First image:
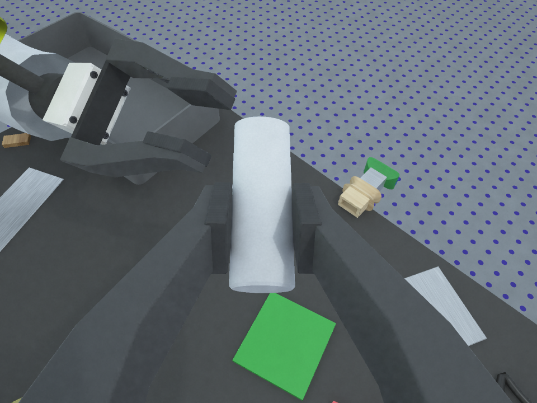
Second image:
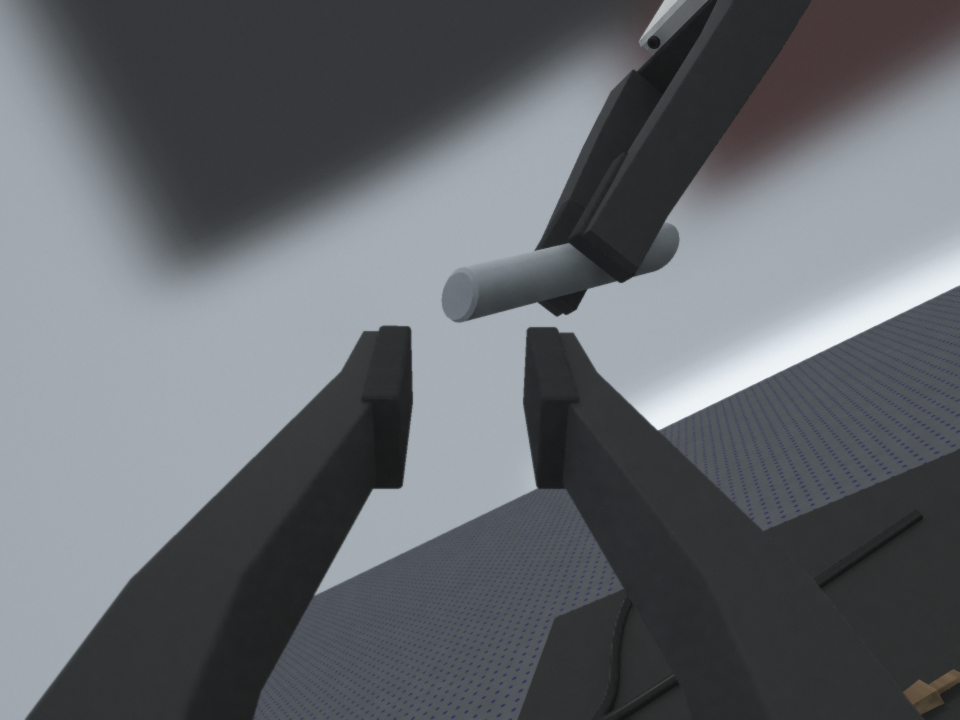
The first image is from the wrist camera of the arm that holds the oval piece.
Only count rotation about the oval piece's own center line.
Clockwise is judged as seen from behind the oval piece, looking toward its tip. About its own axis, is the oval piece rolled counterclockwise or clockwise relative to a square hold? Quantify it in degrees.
Clockwise, 3°

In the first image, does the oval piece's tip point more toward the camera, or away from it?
Away

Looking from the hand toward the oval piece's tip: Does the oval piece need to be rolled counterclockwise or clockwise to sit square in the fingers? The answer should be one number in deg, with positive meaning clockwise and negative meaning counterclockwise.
-3

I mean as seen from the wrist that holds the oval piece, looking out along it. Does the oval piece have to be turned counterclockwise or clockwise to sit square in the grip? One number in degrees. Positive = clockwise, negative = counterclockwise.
-3
